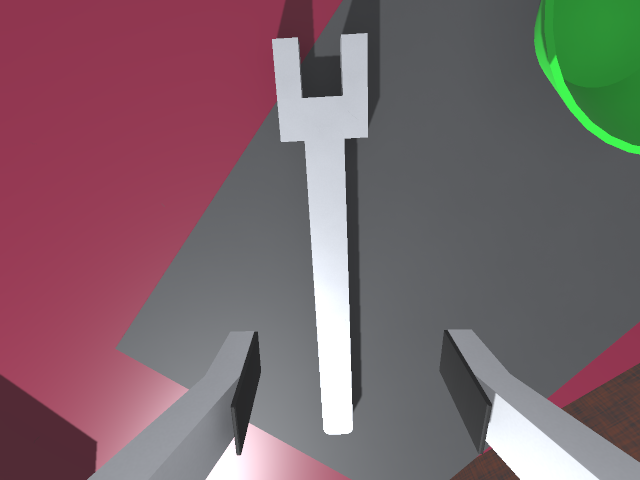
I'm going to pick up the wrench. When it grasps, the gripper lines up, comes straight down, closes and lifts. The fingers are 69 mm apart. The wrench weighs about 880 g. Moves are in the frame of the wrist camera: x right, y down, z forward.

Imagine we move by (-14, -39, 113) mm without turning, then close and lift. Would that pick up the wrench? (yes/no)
yes
